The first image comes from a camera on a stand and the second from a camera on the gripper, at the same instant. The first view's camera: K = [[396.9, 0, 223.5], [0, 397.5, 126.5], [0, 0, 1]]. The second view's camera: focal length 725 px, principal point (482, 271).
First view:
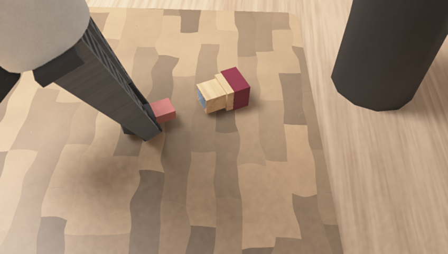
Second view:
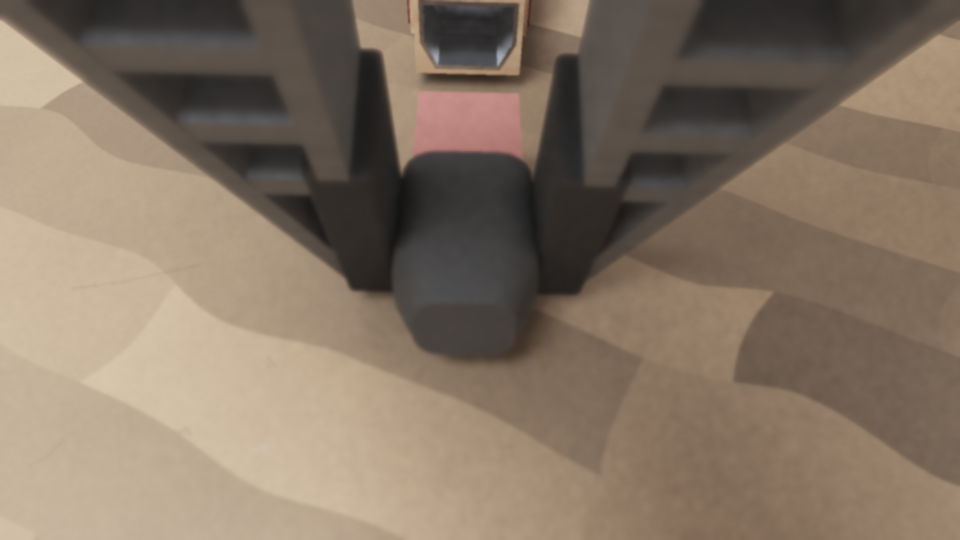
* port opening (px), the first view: (201, 99)
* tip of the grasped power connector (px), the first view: (172, 108)
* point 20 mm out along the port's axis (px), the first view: (176, 107)
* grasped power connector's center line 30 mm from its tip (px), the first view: (132, 121)
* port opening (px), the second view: (468, 36)
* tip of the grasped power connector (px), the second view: (468, 121)
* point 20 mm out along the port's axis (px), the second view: (466, 108)
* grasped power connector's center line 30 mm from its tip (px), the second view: (465, 274)
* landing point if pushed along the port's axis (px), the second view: (470, 36)
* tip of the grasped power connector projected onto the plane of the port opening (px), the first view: (201, 99)
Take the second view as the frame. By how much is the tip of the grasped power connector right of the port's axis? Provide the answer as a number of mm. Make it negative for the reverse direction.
0.3
